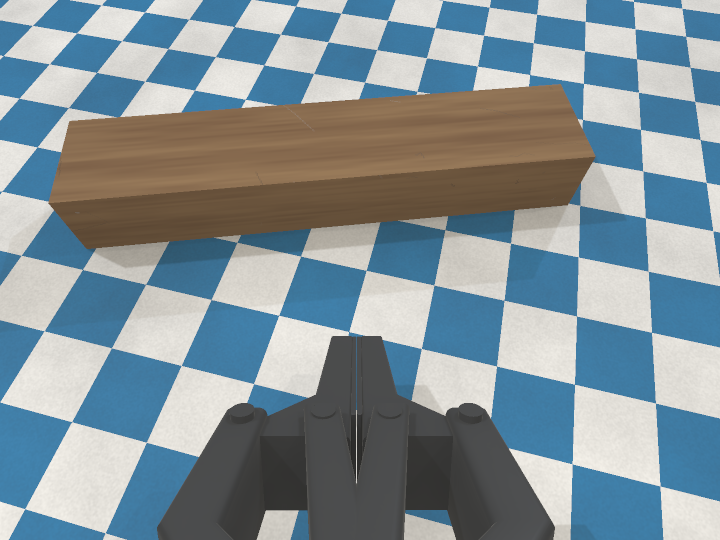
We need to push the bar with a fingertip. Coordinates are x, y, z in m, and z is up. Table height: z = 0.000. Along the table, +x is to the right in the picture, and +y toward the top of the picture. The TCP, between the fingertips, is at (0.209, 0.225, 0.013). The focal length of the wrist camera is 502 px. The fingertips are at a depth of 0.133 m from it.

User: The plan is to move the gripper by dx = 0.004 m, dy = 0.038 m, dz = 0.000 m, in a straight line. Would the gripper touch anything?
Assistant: No.

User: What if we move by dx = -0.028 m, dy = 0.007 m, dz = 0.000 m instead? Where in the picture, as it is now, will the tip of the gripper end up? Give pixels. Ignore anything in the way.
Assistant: (252, 340)
